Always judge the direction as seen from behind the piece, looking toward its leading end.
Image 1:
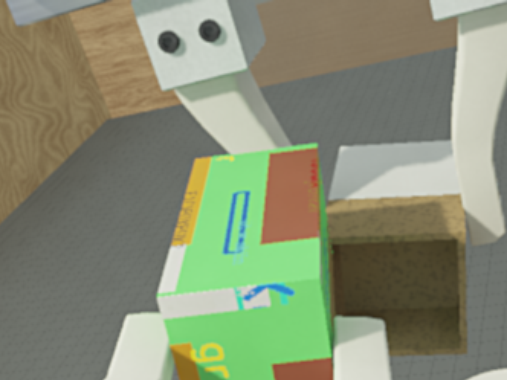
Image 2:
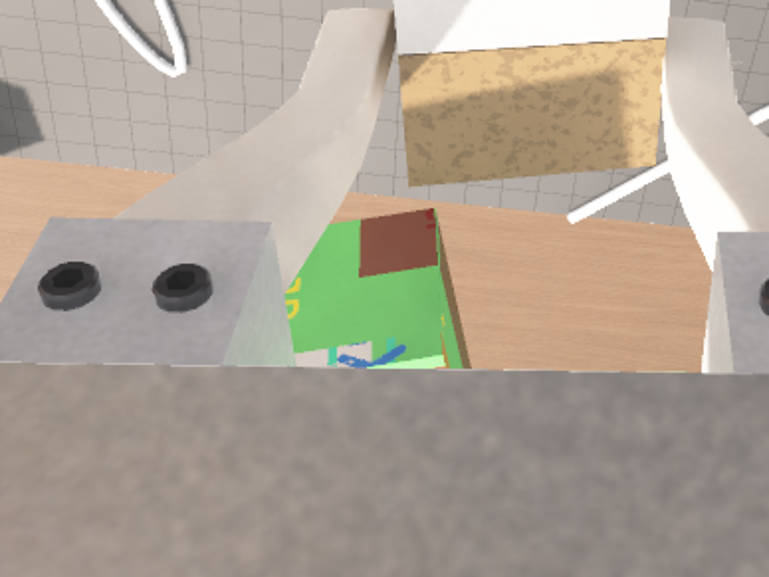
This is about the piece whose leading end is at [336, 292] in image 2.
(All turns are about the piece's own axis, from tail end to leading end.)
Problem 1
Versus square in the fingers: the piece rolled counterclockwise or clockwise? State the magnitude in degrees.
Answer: 9° counterclockwise
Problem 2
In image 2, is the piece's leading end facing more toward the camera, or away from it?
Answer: toward
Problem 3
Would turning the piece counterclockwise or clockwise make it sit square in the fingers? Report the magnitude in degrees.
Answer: 9° clockwise
